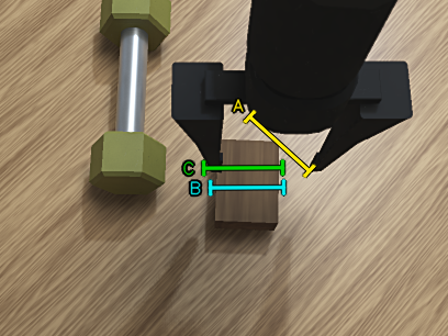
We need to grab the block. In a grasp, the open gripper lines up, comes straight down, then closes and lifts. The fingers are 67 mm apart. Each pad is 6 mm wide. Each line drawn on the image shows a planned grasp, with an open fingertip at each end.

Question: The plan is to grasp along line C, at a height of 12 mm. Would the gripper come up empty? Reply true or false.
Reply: false
